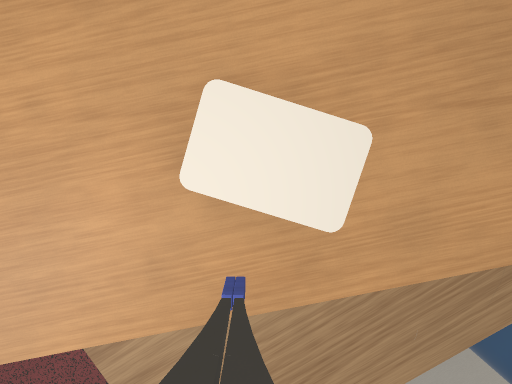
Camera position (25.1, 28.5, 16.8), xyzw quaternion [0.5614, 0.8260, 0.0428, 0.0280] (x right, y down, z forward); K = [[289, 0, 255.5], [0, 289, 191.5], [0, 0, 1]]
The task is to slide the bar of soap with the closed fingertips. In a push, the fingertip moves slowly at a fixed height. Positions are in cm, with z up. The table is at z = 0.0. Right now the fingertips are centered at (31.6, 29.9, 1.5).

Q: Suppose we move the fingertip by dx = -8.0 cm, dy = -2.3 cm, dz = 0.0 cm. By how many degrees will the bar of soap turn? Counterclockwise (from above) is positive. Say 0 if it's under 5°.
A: -35

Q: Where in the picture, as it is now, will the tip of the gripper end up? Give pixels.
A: (249, 129)

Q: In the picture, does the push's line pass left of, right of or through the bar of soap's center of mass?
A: Left of it
